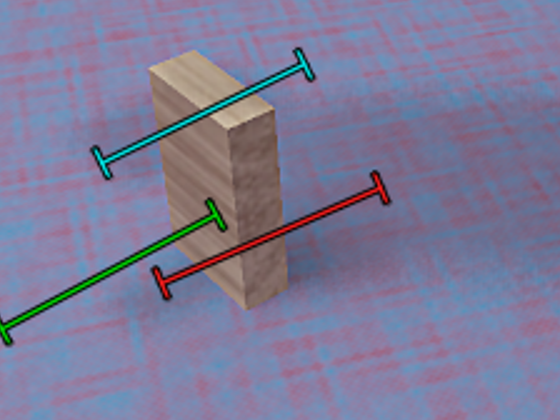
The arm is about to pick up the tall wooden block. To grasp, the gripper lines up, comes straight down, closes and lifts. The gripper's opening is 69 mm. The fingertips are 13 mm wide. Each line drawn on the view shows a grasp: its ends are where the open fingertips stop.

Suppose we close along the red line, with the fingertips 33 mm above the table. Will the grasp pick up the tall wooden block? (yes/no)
no
